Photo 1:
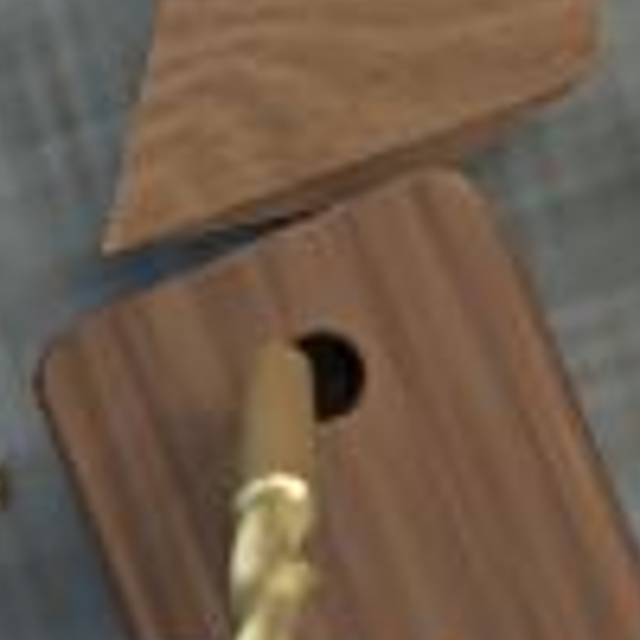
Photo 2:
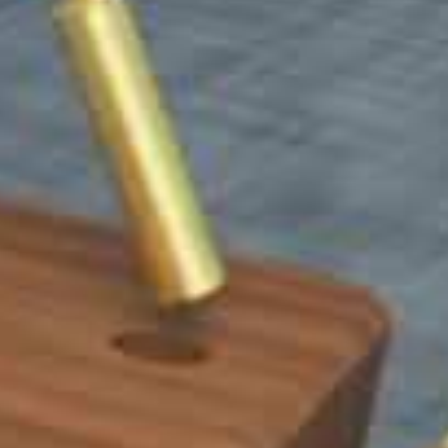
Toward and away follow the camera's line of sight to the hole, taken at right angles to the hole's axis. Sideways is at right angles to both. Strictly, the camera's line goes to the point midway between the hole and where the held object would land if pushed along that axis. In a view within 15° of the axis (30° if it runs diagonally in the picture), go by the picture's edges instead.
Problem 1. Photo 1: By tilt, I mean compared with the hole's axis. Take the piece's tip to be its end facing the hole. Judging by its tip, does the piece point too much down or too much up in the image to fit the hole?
up
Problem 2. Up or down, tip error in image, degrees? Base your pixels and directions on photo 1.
Up 26.4°
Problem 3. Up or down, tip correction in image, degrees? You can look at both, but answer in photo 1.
Down 26.4°
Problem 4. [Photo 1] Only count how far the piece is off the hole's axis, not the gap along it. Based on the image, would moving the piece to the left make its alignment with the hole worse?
Yes
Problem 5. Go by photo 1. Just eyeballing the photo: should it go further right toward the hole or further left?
It should go further right.
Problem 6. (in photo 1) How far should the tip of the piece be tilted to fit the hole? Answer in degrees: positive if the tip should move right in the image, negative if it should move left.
+11.1°
